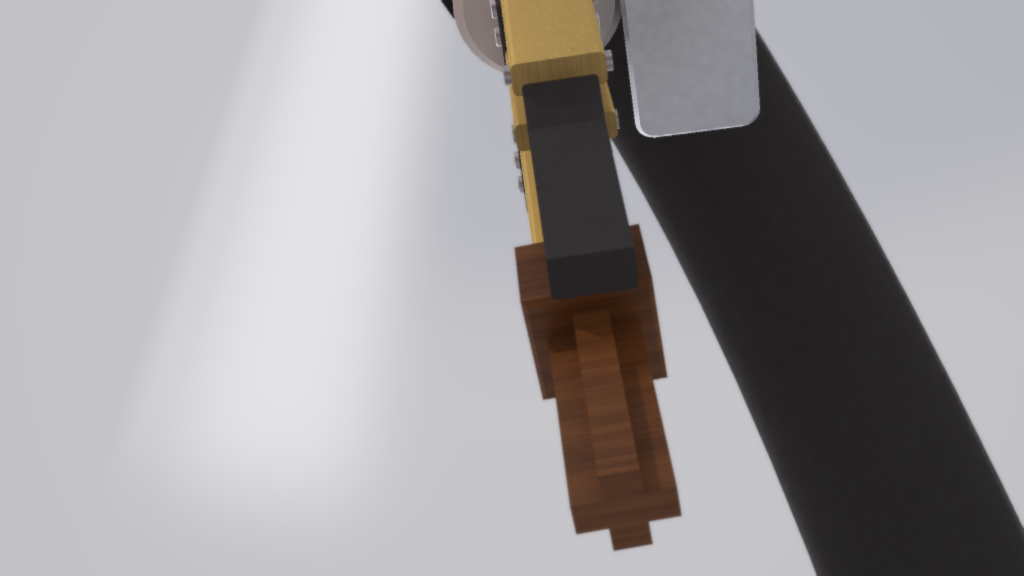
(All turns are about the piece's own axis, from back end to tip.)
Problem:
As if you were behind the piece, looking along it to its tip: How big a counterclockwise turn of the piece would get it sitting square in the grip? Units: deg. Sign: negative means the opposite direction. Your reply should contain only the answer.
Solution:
3
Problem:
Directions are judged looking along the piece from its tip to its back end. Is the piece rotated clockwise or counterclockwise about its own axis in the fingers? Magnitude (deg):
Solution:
3° counterclockwise
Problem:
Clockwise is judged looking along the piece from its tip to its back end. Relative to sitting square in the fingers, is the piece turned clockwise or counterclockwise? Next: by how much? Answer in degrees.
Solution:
3° counterclockwise
